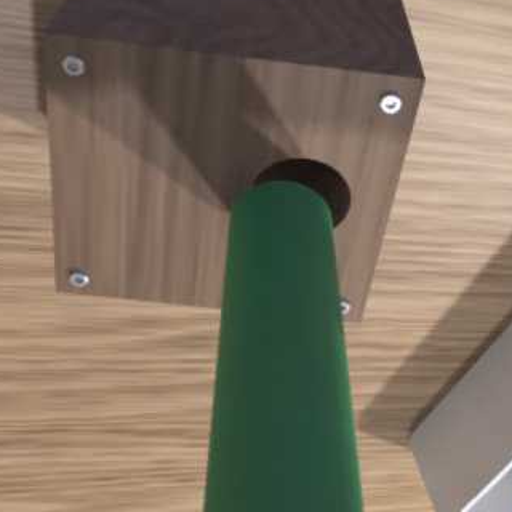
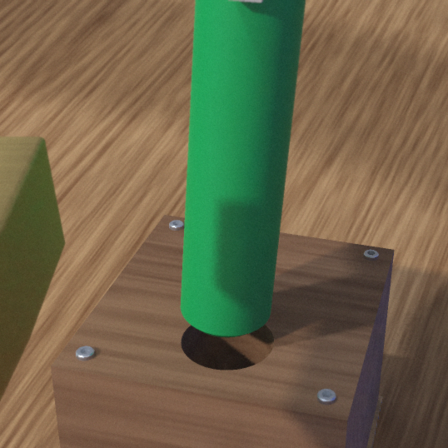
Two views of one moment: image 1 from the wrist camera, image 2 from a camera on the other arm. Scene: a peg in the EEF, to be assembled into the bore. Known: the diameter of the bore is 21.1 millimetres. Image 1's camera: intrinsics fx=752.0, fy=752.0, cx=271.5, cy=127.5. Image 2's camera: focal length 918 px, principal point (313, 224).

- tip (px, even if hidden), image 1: (280, 218)
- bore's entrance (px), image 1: (299, 200)
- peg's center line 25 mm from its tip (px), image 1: (281, 303)
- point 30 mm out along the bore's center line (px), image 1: (300, 308)
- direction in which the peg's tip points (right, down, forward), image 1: [0.00, -0.48, 0.88]
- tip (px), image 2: (225, 314)
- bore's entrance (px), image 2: (227, 340)
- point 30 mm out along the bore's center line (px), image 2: (228, 226)
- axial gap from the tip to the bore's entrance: 4.4 mm
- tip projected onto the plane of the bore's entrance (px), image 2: (225, 330)
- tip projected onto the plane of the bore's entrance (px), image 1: (280, 204)
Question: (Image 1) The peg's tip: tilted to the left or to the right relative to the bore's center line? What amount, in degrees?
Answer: left, 1°
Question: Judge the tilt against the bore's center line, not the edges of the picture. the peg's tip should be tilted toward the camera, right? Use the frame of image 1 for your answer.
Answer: yes
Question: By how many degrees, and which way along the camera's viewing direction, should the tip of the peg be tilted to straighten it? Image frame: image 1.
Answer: 4° toward the camera
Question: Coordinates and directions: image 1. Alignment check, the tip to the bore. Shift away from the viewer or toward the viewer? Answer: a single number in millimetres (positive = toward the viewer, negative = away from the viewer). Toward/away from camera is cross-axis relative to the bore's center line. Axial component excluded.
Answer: 1.2
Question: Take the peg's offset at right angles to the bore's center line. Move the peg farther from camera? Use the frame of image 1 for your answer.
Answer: No
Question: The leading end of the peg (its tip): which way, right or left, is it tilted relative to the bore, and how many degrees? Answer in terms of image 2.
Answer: Left, 4°
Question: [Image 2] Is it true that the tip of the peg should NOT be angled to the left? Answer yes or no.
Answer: yes
